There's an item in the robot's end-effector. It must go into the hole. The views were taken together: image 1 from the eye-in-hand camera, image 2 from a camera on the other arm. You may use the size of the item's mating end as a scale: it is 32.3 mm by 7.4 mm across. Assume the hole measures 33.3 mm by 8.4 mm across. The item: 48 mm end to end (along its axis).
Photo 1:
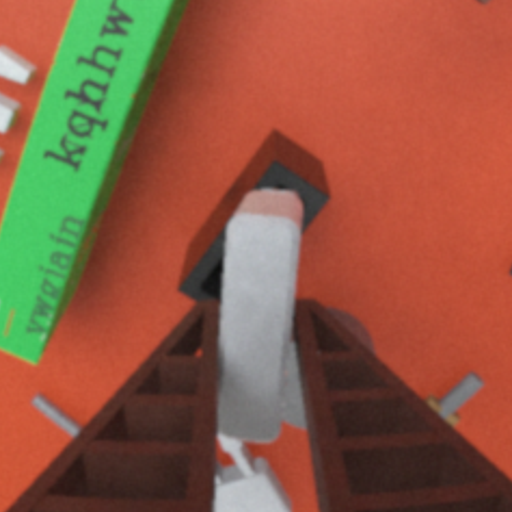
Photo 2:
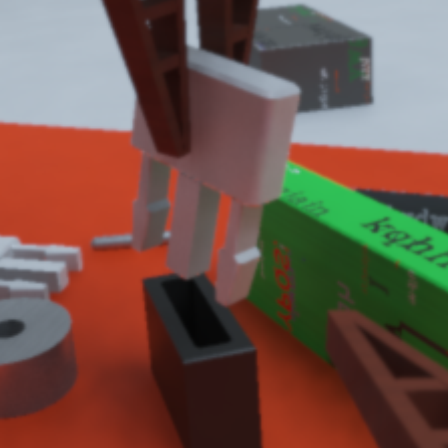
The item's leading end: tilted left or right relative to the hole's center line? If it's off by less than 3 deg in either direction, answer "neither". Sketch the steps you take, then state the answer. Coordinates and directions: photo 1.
Leading end at (274, 257)
30 mm back along its center line: (263, 300)
If it were straight, that would be at (275, 332)
The difference has a component of 12.6 px left
At about 5.8 px/mm, that's 12.6 / 5.8 = 2.2 mm
Its back end leans asin(2.2 / 30) = 4° that way, so its leading end points right
Final answer: Right

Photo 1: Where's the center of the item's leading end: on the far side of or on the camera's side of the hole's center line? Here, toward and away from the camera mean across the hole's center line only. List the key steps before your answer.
Photo 1: leading end at (274, 257), hole at (251, 246)
Photo 2: leading end at (187, 270), hole at (193, 309)
Let g be the gap along the axis, d the offset away from photo 1's camera, and s the offset to the right in photo 1
s ≈ 5.1 mm
In photo 1 it looks 2.1 mm out along the axis: 0.42 g + 0.9 d - 0.03 s = 2.1
In photo 2 it looks 8.6 mm out along the axis: 0.87 g + 0.33 d - 0.36 s = 8.6
Solving: g = 13.4 mm, d = -3.8 mm
Final answer: Camera's side

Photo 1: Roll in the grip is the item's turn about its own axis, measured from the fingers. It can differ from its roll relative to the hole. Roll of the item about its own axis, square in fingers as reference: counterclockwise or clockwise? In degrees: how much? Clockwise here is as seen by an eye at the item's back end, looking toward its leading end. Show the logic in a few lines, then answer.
Across its leading end, its midline runs from (256, 256) to (291, 259)
Square in the fingers, that would run from (256, 257) to (291, 257)
So it's rolled about 5° clockwise
Final answer: 5 deg clockwise

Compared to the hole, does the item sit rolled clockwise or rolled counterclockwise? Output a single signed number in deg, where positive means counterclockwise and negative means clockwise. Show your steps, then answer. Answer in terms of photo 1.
Across its leading end, its midline runs from (256, 256) to (291, 259)
Matched to the hole, that would run from (260, 247) to (288, 267)
So it's rolled about 31° counterclockwise
Final answer: +31

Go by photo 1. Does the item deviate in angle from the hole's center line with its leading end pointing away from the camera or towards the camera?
Away

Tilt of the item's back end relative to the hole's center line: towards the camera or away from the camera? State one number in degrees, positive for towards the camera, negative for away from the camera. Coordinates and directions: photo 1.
+12
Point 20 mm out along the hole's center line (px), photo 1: (249, 287)
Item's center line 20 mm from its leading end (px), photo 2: (198, 188)
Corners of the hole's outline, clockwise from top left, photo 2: (159, 281), (191, 275), (233, 342), (195, 349)
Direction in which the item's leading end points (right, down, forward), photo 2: [-0.09, 0.92, 0.38]
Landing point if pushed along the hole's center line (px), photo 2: (191, 323)
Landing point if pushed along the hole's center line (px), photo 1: (273, 232)
